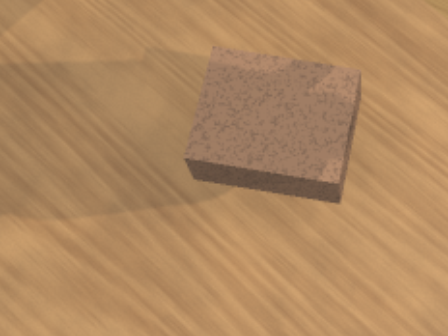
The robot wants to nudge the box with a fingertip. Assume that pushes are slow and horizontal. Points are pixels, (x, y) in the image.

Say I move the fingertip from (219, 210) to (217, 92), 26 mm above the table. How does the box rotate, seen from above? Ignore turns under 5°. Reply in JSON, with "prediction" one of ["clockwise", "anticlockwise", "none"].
{"prediction": "clockwise"}
